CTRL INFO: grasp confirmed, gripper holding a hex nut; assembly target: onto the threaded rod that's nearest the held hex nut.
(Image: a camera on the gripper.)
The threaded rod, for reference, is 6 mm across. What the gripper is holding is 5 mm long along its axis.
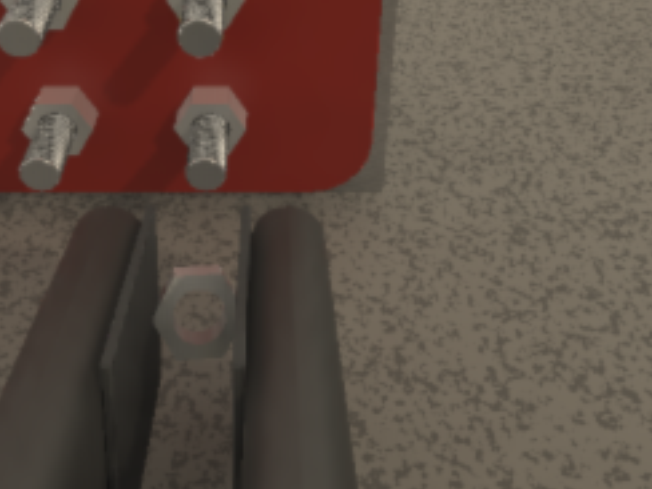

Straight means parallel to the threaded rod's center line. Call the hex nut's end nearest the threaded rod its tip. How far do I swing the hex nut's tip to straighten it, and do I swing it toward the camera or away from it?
32°, toward the camera
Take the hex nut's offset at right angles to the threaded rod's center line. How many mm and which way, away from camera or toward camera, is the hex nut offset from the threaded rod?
3.6 mm away from the camera.
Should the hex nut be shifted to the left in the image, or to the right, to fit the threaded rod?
It should be shifted to the left.
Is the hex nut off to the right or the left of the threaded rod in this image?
The right
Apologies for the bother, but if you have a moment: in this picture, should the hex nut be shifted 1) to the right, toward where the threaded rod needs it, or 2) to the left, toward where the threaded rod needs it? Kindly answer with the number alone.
2
